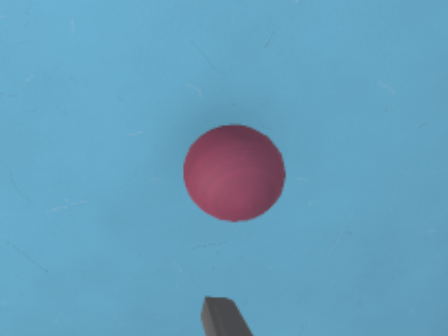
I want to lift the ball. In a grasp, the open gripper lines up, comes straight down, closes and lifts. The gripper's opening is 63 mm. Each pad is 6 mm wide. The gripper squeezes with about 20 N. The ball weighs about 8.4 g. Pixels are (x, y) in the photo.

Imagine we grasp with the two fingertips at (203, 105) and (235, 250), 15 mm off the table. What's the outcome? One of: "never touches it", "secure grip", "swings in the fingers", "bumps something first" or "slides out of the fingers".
secure grip
